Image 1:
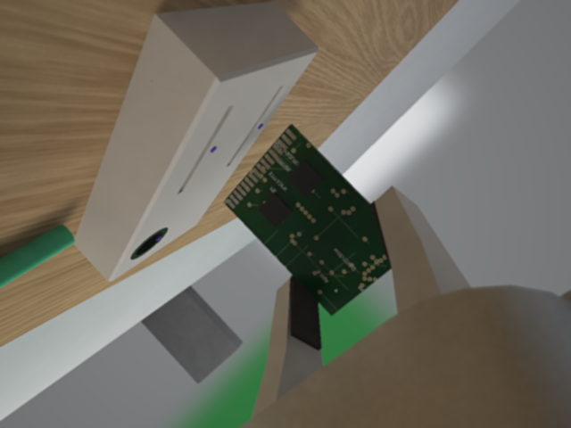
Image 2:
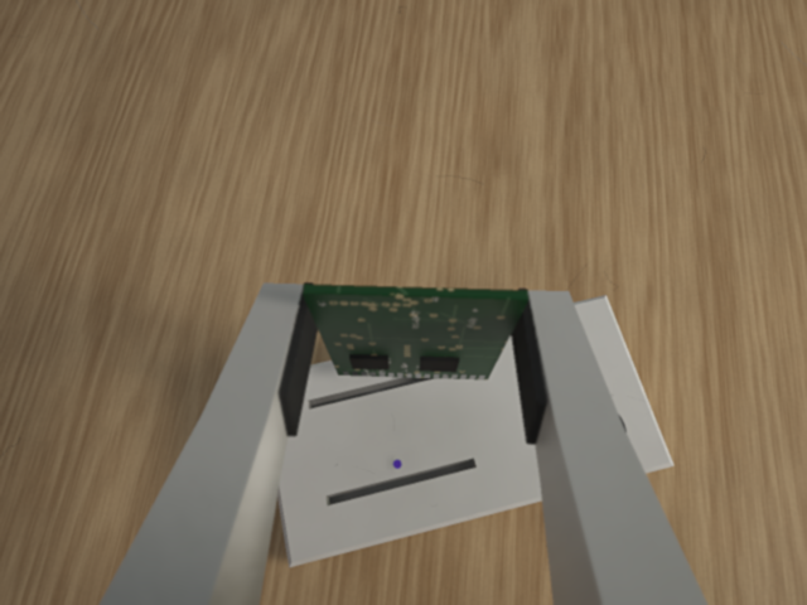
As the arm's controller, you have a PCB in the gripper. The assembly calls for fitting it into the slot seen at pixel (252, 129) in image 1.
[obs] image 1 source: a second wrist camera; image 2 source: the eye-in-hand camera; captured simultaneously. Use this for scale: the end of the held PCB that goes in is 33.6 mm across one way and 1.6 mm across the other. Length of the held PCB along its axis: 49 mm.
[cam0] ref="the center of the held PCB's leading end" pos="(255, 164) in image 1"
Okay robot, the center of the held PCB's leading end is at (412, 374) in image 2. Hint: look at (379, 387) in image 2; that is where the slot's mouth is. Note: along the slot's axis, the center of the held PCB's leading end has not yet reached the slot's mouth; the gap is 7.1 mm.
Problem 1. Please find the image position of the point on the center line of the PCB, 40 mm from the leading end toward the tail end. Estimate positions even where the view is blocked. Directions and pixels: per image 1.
(348, 261)
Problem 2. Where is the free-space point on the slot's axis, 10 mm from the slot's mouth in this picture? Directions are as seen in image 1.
(276, 153)
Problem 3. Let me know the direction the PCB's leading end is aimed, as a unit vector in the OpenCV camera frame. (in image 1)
[-0.69, -0.72, 0.06]
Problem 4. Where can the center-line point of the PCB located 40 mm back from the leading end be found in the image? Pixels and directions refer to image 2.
(414, 313)
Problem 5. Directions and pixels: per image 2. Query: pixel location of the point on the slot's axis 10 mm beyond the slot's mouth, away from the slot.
(377, 377)
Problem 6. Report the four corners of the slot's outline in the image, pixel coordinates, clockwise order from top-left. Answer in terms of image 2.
(307, 400), (448, 366), (450, 374), (308, 409)
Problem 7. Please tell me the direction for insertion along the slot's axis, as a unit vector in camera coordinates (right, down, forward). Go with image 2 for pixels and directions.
[0.01, 0.36, 0.93]
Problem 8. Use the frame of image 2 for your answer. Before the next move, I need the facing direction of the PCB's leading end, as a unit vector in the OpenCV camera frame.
[0.01, 0.36, 0.93]
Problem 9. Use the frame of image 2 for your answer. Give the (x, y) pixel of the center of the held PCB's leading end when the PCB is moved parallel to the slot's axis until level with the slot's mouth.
(412, 382)
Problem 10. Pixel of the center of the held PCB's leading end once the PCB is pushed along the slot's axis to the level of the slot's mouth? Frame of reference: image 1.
(239, 147)
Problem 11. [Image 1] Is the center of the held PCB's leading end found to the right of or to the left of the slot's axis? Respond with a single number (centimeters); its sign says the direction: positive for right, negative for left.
-0.66
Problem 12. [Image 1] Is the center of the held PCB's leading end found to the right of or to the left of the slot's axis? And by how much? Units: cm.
Left, 0.66 cm
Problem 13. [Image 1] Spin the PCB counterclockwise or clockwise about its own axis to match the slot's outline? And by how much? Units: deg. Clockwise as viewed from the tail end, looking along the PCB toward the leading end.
Counterclockwise, 15.7°
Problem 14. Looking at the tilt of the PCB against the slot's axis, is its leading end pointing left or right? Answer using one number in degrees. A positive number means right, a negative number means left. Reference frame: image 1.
0.0
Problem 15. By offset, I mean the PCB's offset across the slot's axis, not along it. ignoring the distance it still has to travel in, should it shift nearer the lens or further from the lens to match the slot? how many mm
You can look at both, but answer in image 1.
nearer the lens, 4.4 mm
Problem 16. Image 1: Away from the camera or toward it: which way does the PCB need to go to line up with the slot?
toward
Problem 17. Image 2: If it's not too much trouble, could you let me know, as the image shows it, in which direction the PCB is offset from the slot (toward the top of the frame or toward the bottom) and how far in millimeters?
Toward the top of the frame, 1.3 mm
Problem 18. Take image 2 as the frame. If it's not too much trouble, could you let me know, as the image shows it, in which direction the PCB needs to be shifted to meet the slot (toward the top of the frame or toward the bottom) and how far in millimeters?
Toward the bottom of the frame, 1.3 mm
